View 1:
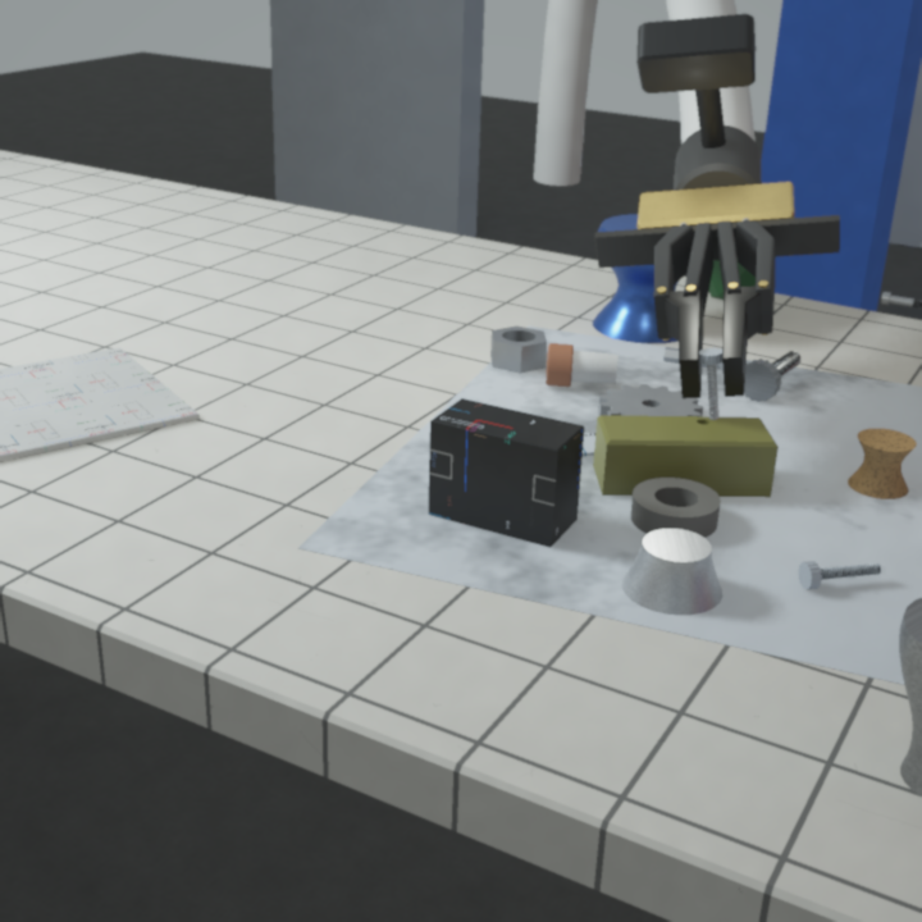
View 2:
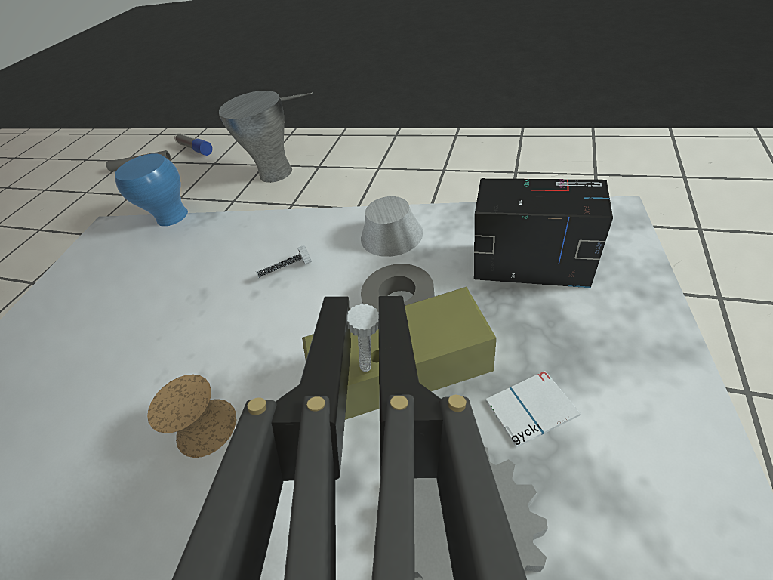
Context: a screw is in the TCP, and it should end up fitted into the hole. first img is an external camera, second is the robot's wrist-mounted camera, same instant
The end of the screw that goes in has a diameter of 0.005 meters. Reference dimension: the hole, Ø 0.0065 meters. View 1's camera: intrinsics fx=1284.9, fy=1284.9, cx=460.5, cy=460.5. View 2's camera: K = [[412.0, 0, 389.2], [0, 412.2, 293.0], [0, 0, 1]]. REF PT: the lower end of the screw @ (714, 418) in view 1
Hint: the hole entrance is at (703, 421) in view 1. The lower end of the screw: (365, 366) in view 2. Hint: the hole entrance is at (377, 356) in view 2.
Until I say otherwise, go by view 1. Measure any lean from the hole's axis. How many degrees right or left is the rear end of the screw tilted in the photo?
9° left.
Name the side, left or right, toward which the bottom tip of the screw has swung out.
right
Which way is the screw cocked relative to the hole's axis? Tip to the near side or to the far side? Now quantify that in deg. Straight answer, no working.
Near side, 1°
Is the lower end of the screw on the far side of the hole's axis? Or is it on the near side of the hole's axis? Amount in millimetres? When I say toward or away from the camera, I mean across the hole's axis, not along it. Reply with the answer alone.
Far side, 5.2 mm
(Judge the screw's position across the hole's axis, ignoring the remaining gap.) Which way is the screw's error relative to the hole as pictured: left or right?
Right
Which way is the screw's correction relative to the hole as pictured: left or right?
Left
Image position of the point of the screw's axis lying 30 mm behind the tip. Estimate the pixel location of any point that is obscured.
(711, 361)
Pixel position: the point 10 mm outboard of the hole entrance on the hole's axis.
(705, 403)
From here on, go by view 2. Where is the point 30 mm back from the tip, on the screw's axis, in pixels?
(363, 324)
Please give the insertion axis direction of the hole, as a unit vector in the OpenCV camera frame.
[0.14, 0.67, 0.73]
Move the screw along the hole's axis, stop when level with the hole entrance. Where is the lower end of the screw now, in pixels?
(365, 367)
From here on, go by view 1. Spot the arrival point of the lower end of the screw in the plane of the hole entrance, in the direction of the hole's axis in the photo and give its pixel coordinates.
(714, 419)
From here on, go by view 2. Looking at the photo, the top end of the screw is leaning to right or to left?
right
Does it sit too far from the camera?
No.
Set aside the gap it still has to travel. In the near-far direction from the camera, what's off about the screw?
It's too near the camera.
